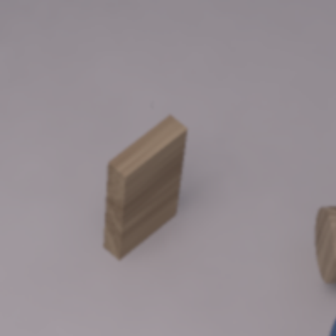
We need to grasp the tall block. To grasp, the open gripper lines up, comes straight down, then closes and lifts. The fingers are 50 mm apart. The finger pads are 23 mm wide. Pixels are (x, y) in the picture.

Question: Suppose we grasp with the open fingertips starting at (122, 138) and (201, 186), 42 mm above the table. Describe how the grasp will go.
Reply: It's held firmly, and lifts cleanly.
